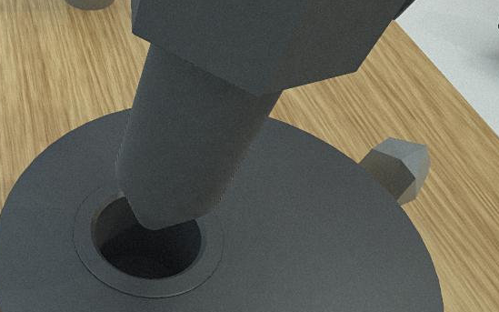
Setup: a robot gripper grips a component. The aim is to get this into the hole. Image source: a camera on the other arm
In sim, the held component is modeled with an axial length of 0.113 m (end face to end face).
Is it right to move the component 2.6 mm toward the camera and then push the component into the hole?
Not yet. That move goes the wrong way. Swing the component's back end 7° left, pivoting on its lower end. Move the component 2.6 mm away from the camera. Then push it straight in.
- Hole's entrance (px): (148, 231)
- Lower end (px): (151, 218)
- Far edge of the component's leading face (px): (153, 207)
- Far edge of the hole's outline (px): (156, 192)
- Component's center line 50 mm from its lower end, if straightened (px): (181, 78)
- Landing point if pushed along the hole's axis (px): (147, 237)
